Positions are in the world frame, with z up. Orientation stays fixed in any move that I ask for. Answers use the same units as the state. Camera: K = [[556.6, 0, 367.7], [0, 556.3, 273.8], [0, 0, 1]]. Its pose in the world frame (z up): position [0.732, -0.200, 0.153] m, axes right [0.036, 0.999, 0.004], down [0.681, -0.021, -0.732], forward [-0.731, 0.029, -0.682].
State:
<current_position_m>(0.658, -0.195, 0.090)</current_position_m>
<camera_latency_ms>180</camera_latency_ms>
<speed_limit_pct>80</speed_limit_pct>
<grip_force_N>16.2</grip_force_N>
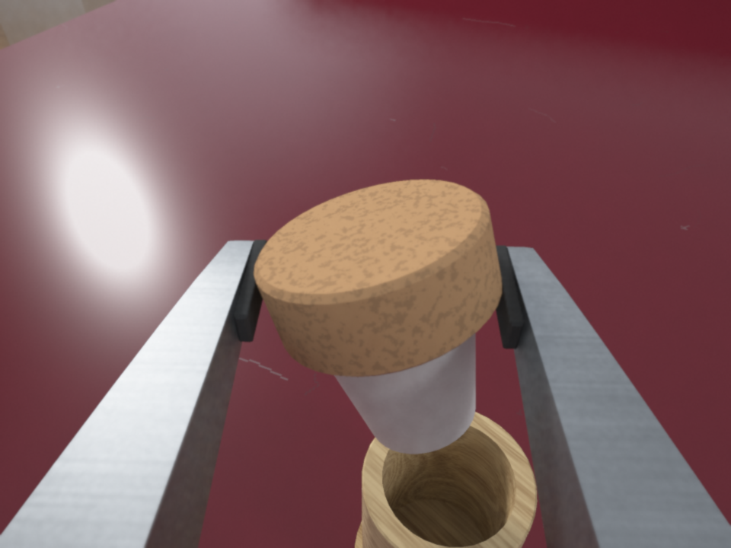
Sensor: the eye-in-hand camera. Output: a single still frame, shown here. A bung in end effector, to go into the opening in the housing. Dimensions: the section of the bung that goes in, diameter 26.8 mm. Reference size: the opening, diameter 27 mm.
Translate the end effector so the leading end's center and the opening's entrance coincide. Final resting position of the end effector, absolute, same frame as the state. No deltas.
(0.663, -0.189, 0.074)
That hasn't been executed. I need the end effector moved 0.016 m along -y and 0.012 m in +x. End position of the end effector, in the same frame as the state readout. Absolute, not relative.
(0.670, -0.211, 0.090)
